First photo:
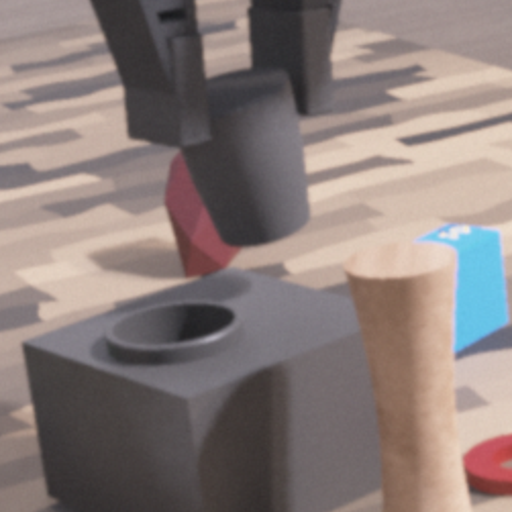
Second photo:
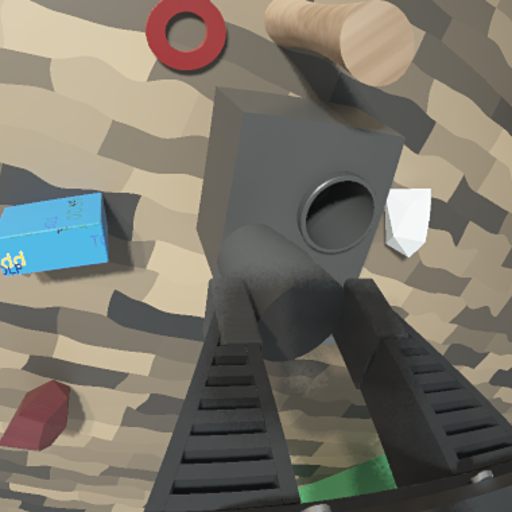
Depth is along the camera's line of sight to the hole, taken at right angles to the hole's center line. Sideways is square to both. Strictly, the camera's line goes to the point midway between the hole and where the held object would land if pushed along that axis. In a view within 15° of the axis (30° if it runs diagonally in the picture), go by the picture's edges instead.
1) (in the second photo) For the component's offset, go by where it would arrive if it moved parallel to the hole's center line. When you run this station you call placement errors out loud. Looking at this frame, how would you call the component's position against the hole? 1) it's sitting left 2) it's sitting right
1

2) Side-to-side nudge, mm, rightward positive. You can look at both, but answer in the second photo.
34.5 mm

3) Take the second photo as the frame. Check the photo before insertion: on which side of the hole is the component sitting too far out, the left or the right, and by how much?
The left, 34.5 mm

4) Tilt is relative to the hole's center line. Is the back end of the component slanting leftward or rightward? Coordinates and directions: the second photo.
It slants rightward.

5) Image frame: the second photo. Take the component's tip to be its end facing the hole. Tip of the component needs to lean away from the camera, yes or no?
Yes

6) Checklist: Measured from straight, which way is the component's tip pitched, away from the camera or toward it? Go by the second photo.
The tip is pitched 7° toward the camera.

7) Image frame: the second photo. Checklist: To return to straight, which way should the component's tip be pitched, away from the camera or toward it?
The tip should be pitched 7° away from the camera.
